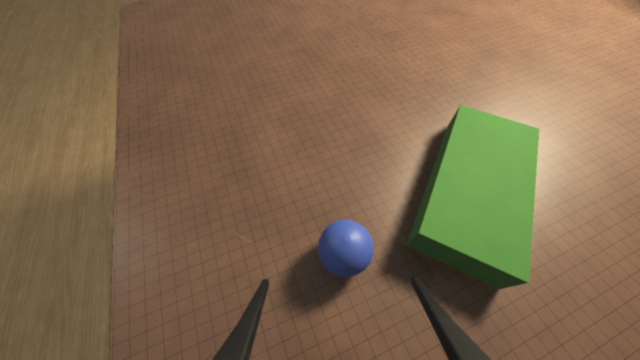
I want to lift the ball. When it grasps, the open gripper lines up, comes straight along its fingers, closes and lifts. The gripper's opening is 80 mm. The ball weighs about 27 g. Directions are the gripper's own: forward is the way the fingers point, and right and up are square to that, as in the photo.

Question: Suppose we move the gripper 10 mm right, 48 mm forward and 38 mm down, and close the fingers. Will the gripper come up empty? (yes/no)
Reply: yes

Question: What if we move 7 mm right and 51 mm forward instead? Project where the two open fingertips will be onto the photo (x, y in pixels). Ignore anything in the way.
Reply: (291, 234) and (396, 232)

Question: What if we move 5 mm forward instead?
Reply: (270, 276) and (408, 274)

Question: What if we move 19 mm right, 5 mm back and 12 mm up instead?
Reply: (300, 269) and (452, 267)

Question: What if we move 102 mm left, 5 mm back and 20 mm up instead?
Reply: (66, 260) and (220, 258)

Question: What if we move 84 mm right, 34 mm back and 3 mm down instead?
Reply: (449, 341) and (635, 339)

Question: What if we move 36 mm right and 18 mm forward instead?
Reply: (332, 260) and (458, 259)

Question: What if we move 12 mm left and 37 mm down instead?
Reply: (254, 331) and (386, 329)
